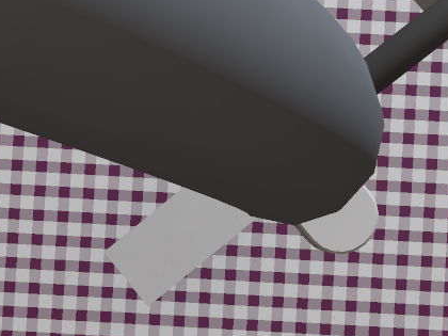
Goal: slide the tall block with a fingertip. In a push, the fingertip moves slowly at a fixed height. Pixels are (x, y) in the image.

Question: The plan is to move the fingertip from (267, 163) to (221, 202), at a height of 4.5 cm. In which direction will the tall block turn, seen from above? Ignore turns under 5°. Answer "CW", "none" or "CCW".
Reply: none
